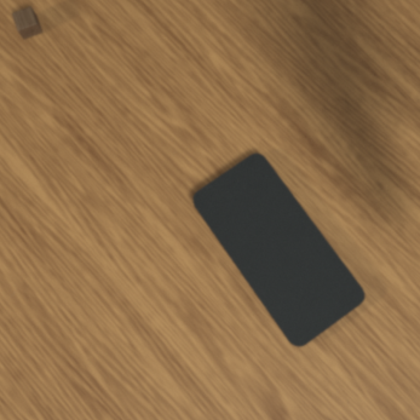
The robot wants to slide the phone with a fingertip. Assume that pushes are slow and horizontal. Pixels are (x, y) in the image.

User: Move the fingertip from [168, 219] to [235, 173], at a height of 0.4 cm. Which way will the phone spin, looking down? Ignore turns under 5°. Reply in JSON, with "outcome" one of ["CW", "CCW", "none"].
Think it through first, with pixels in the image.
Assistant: In the image, it goes mostly right.
The center of mass is at [276, 247].
The push's line passes above the center of mass.
Pushing right, above the center of mass, turns it clockwise.
Answer: {"outcome": "CW"}
